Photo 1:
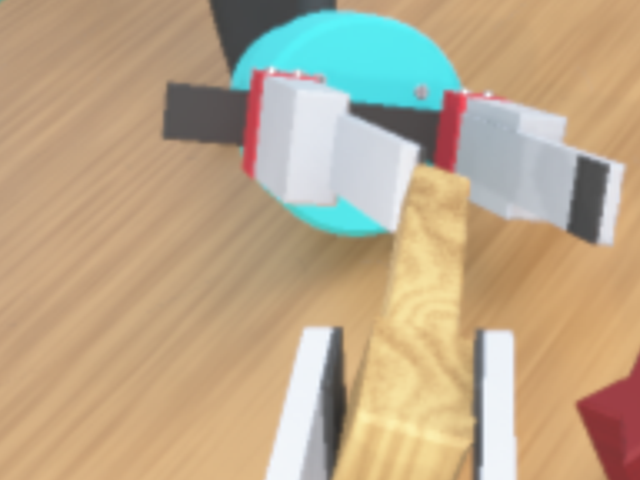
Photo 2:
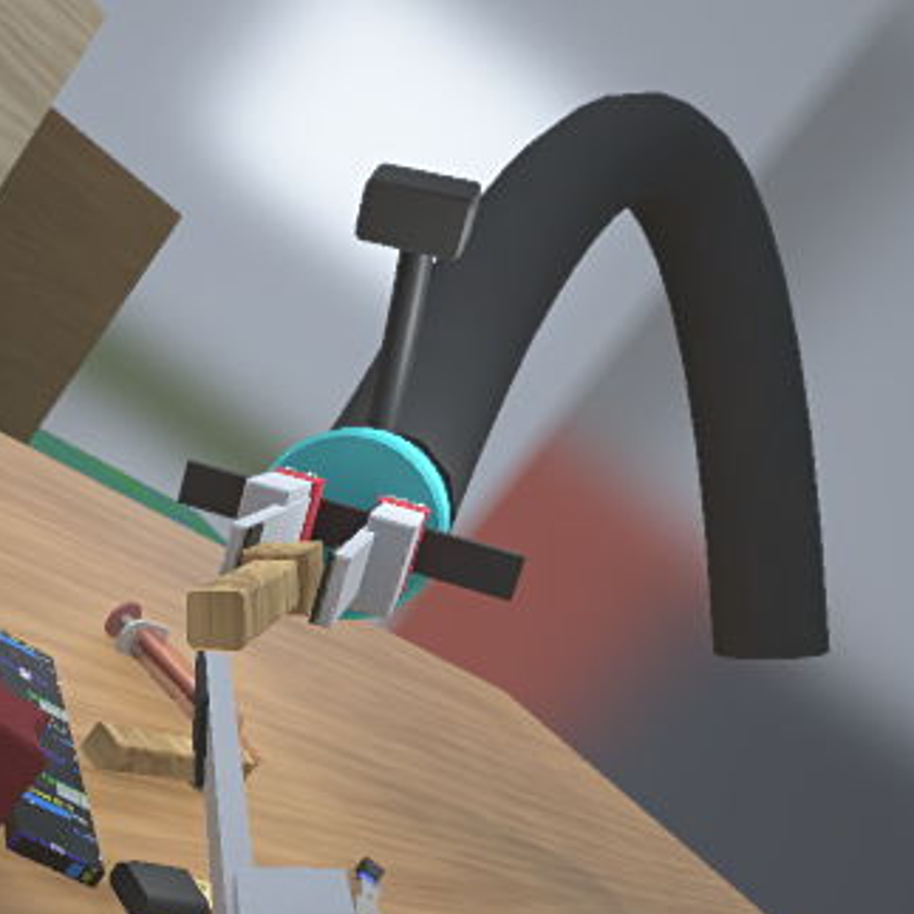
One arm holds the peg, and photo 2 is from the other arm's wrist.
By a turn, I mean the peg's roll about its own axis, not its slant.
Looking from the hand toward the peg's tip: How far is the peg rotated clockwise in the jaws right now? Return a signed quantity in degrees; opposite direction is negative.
17
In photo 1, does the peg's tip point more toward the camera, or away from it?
away
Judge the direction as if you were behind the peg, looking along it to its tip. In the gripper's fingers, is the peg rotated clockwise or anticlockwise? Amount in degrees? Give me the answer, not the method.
17 deg clockwise
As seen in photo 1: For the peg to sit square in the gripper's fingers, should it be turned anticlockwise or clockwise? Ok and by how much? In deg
17 deg anticlockwise
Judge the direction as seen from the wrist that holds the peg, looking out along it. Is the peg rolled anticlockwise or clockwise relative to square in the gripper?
clockwise
